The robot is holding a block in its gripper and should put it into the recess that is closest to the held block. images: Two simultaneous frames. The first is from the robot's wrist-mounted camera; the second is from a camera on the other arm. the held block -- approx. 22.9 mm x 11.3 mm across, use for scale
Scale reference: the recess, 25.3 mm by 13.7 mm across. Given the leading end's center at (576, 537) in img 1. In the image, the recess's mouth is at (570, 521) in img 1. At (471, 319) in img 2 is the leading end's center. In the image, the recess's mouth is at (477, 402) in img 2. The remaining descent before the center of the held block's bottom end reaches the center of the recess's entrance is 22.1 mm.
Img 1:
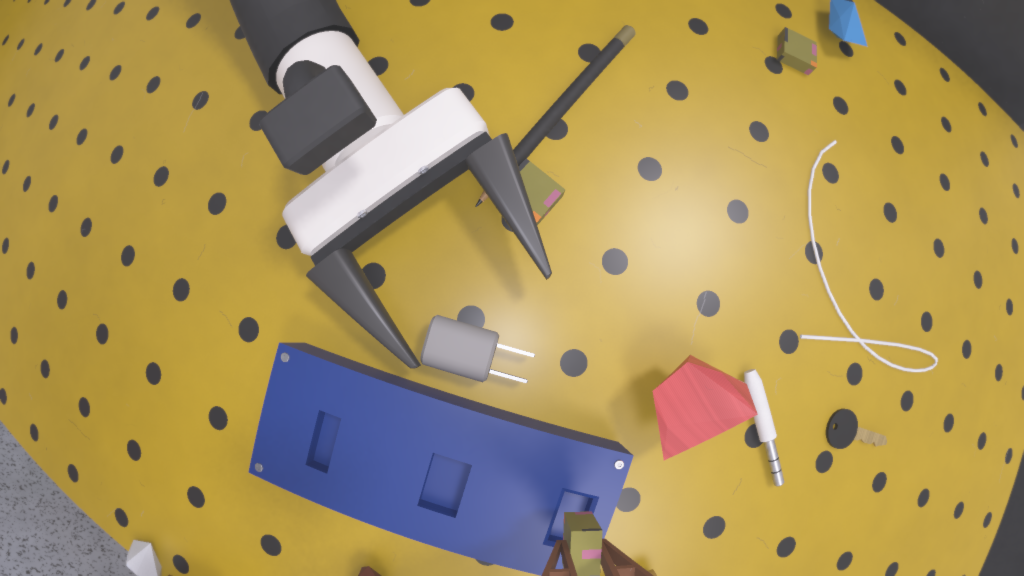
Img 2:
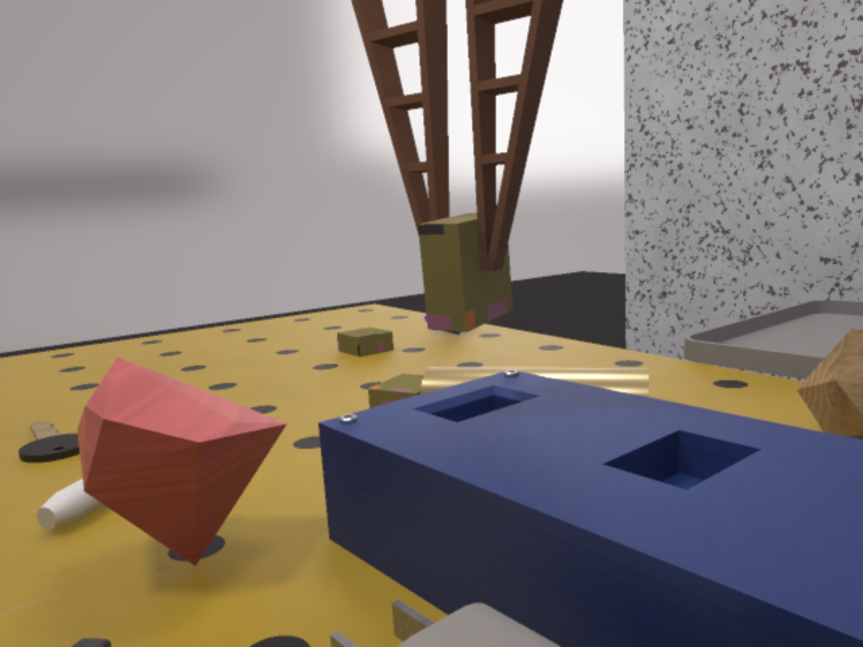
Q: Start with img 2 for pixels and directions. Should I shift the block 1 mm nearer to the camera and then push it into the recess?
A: No. That move goes the wrong way. Swing the block's back end 4° further from the camera, pivoting on its leading end. Turn it 16° clockwise, as seen from its back end. Shift the block 1 mm further from the camera. Then slide it straight in.
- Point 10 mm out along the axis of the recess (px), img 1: (573, 529)
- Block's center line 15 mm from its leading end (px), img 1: (581, 549)
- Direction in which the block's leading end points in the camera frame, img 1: [0.00, 0.18, 0.98]
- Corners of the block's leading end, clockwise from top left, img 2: (427, 329), (476, 308), (512, 310), (466, 332)
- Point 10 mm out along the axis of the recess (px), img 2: (475, 365)
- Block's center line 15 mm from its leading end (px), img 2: (467, 261)
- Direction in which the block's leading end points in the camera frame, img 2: [0.09, 0.96, 0.25]
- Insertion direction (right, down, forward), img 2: [0.06, 0.98, 0.19]
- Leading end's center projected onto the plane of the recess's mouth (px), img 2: (476, 403)
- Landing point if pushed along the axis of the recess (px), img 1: (570, 519)
